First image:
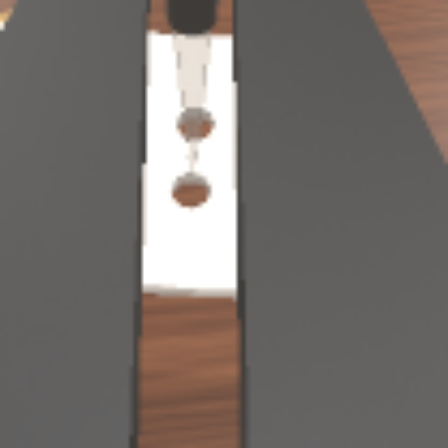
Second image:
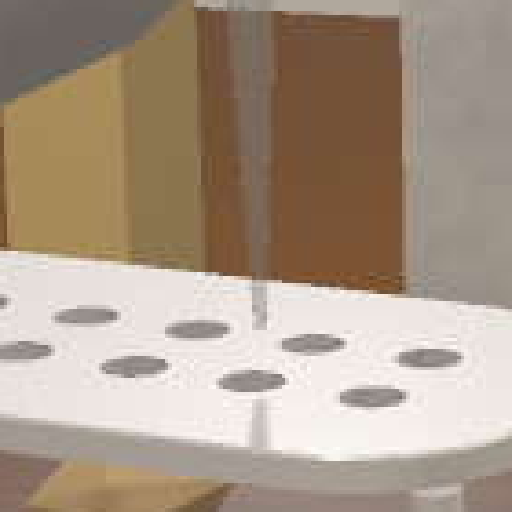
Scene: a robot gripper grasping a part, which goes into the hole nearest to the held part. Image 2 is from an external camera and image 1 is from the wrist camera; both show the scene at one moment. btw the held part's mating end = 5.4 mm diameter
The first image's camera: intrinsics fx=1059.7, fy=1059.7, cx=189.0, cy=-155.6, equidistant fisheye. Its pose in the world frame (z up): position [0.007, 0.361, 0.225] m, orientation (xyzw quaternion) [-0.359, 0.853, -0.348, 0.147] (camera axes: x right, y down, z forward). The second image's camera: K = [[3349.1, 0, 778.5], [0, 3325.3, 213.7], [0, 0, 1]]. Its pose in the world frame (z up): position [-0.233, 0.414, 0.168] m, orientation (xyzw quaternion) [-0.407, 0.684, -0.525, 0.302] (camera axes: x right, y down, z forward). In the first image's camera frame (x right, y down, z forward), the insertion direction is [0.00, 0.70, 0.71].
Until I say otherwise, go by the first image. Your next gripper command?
Shift the part 1.6 mm towards the camera. Then push it straight in.
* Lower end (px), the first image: (192, 168)
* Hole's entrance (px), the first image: (190, 190)
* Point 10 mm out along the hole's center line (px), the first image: (190, 163)
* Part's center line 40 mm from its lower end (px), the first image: (192, 32)
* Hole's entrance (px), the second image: (252, 381)
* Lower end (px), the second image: (260, 329)
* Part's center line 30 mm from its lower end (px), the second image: (251, 31)
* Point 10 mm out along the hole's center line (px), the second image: (249, 284)
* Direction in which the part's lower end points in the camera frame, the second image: [-0.01, 0.96, 0.27]
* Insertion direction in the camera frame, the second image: [-0.01, 0.96, 0.27]
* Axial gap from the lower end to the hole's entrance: 5.0 mm
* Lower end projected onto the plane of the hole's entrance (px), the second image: (261, 377)
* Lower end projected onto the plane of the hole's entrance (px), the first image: (192, 182)

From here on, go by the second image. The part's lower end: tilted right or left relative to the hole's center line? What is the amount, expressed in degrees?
0 degrees
